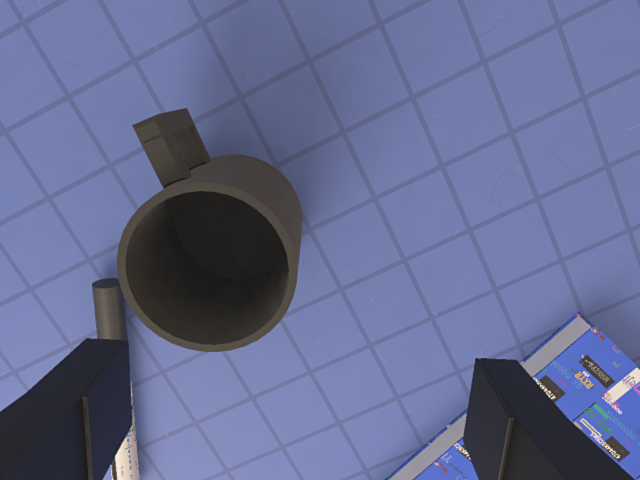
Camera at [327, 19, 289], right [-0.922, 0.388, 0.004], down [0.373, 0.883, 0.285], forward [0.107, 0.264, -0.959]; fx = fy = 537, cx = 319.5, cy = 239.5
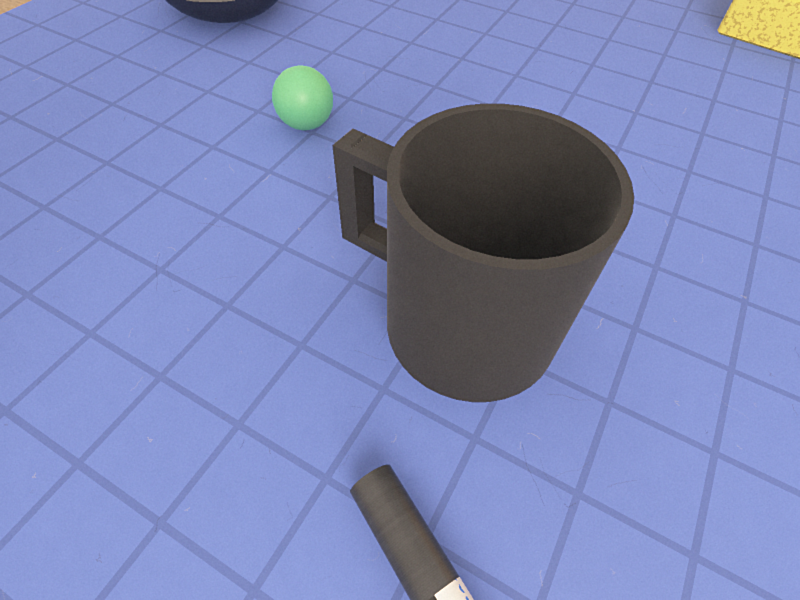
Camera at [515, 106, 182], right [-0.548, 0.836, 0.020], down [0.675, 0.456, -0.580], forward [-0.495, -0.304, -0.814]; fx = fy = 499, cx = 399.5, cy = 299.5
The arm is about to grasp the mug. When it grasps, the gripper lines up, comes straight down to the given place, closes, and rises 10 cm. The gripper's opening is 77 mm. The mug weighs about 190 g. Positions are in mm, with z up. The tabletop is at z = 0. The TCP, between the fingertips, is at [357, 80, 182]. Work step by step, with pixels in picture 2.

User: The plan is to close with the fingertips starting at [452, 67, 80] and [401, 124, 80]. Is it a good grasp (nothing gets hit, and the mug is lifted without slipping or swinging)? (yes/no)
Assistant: Open fingertips: [399, 298] and [682, 268]
Their height above the table: 80 mm
Way in: clear.
The fingers overlap it by 3 mm from their tips.
They meet a corner or a slope.
That's too steep for friction to hold.
Answer: no
